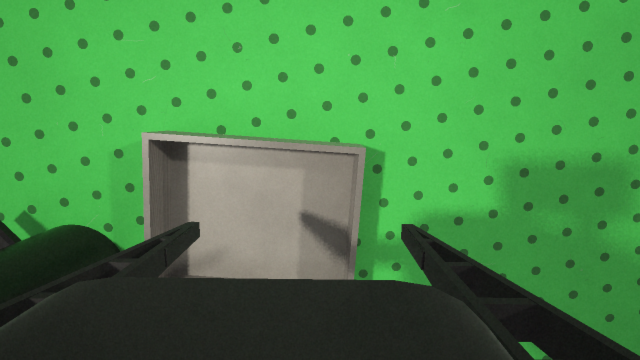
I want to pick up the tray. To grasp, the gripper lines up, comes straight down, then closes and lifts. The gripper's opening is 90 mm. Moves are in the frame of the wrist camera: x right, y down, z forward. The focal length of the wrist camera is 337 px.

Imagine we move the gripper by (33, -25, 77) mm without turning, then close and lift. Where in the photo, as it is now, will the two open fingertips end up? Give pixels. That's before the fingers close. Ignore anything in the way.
(289, 176) and (422, 177)

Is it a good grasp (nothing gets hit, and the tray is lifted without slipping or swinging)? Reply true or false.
true

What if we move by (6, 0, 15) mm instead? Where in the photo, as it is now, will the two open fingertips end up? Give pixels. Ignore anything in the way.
(223, 224) and (407, 226)

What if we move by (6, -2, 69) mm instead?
(246, 211) and (384, 212)
